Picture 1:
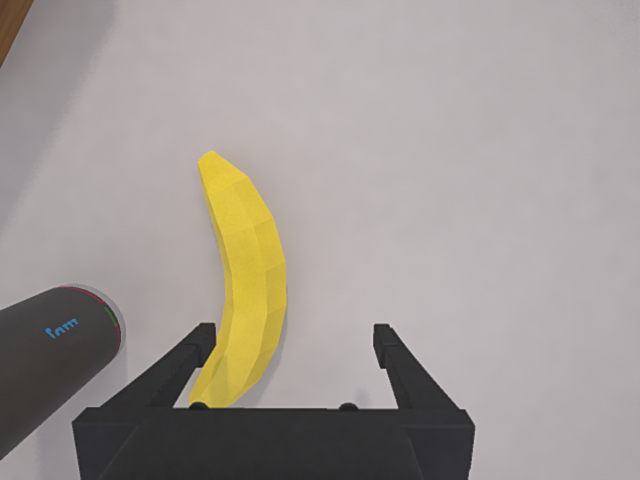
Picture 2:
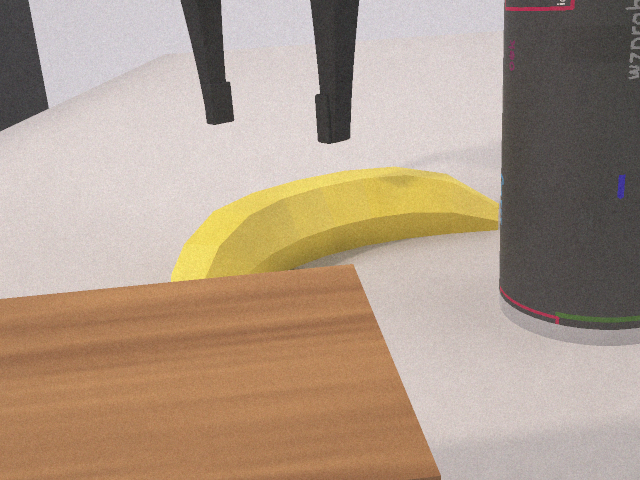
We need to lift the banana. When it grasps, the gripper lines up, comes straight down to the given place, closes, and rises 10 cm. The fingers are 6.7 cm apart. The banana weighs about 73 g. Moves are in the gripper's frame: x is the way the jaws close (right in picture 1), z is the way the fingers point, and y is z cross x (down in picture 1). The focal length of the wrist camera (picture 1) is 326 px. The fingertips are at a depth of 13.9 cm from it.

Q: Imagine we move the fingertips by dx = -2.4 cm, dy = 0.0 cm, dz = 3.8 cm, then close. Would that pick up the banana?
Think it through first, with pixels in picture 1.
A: Open fingertips: (194, 300) and (318, 301)
Their height above the table: 0.8 cm
Way in: clear.
The fingers overlap it by 2.0 cm from their tips.
Width at the pads: 3.3 cm
Once gripped, the pads press on it about 5° from head-on.
Weight: about 73 g
Center of mass: (241, 299), 0.8 cm horizontally from the middle of where it's gripped
The pads can hold that.
Answer: Yes.
